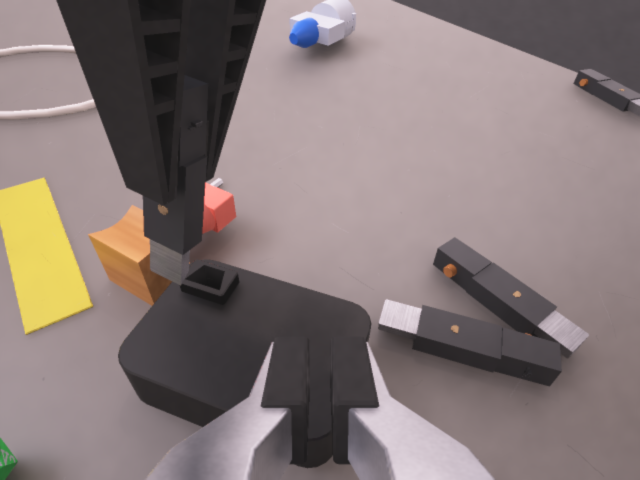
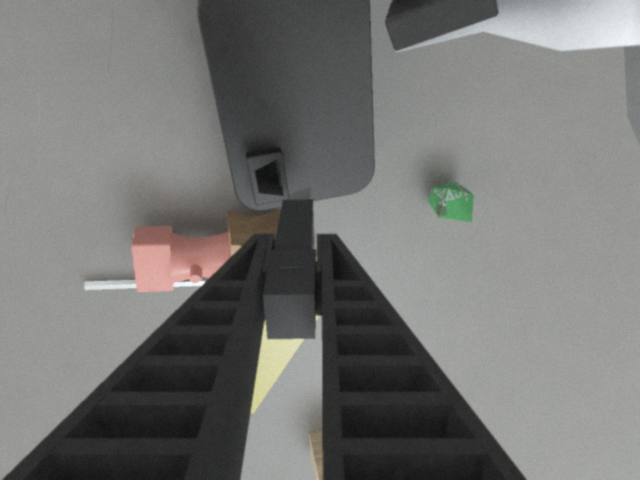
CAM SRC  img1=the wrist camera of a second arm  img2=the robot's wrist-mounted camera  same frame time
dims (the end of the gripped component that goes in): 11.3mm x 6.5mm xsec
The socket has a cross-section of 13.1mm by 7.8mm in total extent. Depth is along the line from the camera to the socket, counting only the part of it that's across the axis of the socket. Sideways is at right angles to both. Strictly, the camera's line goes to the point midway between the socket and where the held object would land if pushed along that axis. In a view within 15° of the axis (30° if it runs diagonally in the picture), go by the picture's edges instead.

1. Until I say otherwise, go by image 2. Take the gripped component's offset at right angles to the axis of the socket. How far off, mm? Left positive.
-7.0 mm
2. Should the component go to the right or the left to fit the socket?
It should go to the left.
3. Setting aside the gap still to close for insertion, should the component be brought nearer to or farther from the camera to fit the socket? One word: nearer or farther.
nearer
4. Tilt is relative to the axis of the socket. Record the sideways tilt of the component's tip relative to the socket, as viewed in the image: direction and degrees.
Right, 10°
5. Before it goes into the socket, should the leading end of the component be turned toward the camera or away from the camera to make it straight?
toward
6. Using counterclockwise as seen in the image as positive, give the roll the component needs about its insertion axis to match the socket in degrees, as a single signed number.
5
